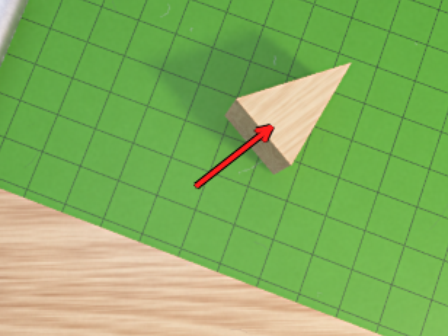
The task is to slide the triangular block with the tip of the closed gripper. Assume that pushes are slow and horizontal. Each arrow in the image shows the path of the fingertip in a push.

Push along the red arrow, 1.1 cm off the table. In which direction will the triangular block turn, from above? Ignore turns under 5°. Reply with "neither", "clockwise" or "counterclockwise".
neither
